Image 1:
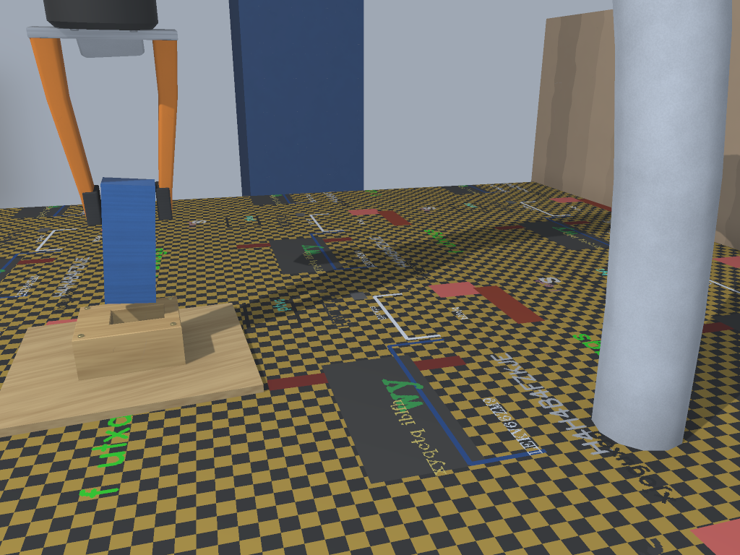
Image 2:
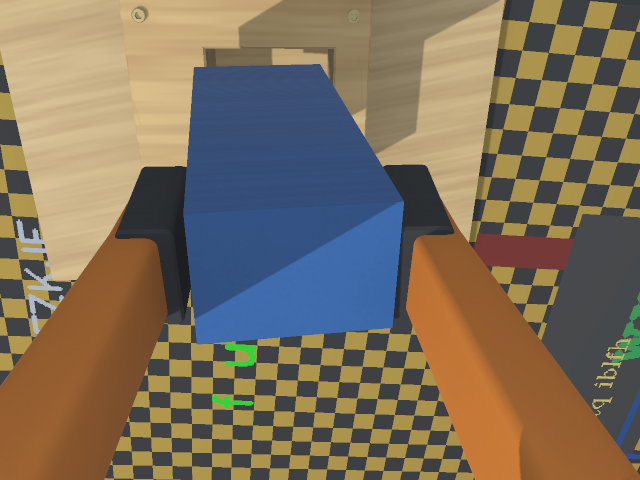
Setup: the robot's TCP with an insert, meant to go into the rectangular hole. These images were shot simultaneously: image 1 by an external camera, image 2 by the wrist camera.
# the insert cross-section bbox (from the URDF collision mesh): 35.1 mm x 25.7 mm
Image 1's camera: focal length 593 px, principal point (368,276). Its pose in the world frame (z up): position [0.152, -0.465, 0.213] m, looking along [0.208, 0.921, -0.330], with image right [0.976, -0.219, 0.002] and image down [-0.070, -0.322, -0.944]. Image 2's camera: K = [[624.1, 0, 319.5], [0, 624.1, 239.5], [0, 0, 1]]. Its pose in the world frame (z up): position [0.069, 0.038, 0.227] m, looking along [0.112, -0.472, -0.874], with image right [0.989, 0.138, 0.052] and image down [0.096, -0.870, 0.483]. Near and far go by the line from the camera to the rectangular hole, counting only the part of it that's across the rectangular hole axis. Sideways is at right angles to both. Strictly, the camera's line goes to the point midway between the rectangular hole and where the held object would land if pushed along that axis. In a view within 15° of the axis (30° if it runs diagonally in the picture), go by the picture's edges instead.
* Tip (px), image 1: (131,297)
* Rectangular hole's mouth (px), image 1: (137,313)
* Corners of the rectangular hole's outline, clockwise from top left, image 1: (111,310), (163,303), (164,317), (109,324)
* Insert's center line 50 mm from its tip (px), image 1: (129,233)
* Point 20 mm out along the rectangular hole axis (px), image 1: (134,289)
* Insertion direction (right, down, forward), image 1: [0.00, 0.94, 0.33]
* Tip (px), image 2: (259,110)
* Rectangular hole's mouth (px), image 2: (271,96)
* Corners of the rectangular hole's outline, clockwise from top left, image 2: (205,48), (334,49), (331,141), (211,141)
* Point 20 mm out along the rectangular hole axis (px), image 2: (269,117)
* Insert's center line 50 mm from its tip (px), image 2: (275,182)
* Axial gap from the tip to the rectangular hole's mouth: 14 mm
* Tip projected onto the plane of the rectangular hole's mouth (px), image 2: (260,96)
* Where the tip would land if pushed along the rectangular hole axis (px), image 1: (133,314)
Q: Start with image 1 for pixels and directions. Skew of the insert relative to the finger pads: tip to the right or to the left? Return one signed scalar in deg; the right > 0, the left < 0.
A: -5.9
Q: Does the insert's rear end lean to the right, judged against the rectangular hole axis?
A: Yes
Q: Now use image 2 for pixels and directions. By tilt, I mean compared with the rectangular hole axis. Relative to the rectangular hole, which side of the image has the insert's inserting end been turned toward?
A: Left
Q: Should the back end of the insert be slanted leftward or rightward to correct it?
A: It should be slanted leftward.
